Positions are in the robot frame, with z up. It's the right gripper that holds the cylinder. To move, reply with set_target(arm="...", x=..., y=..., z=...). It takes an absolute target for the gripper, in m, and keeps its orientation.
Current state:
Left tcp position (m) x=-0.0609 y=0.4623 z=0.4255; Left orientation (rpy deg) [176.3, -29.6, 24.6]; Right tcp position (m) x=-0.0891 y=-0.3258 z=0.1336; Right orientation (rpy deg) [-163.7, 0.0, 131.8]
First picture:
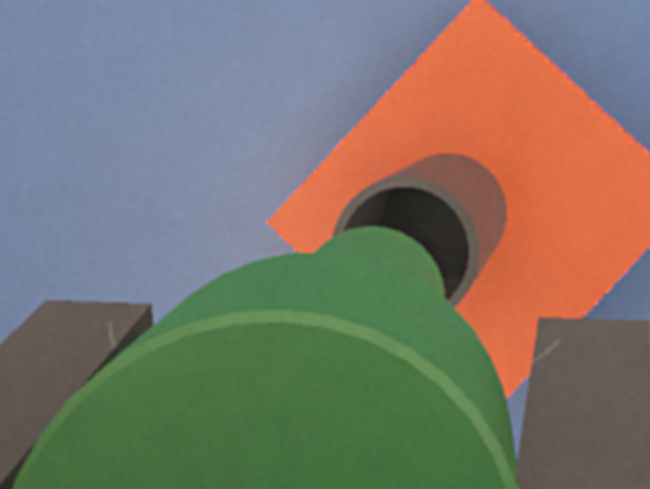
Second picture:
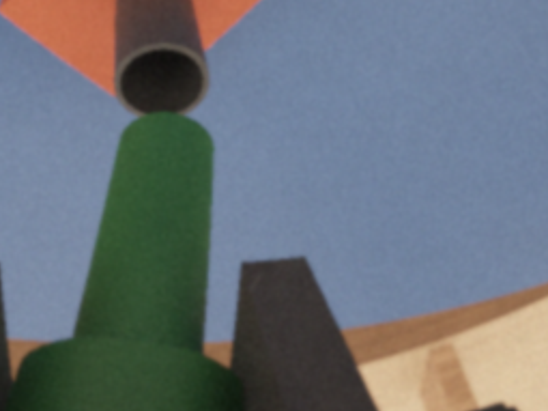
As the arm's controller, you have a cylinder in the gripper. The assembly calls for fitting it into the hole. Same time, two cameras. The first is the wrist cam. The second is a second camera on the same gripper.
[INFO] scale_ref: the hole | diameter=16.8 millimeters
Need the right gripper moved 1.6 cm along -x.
set_target(arm="right", x=-0.1051, y=-0.3258, z=0.1336)
